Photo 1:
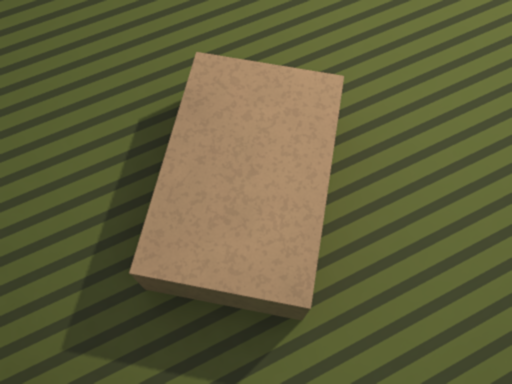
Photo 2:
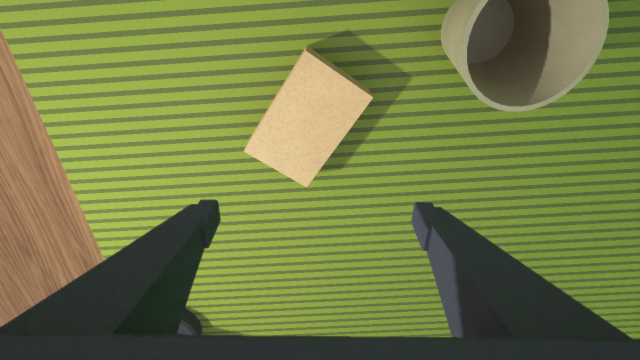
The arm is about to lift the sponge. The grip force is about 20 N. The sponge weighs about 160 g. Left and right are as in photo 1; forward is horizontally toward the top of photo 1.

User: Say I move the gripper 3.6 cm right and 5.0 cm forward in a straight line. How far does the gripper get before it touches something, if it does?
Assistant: All the way
